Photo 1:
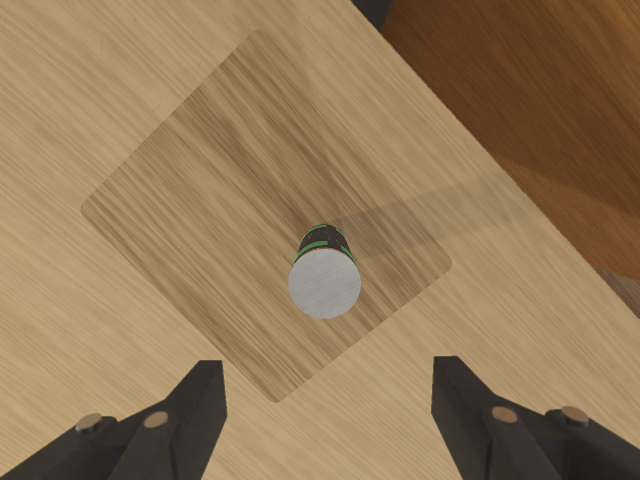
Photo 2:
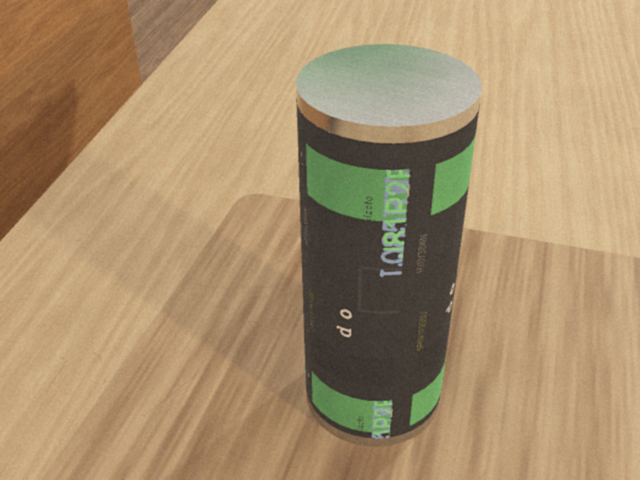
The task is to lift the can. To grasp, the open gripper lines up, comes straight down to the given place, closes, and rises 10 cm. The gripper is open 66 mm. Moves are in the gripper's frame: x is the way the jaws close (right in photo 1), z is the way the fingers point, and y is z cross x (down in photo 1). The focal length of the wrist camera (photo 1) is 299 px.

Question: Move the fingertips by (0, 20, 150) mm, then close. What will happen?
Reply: It's held firmly, and lifts cleanly.

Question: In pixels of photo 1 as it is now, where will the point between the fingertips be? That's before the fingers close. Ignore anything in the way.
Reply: (326, 286)

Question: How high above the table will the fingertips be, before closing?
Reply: 107 mm

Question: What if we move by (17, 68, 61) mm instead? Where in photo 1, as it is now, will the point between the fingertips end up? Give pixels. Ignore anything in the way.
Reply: (358, 422)

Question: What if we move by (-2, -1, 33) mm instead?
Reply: (322, 333)

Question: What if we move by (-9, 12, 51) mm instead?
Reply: (309, 340)

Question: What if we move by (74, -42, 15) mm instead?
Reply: (543, 243)

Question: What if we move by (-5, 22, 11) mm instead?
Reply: (315, 421)

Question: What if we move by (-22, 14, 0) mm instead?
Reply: (263, 427)
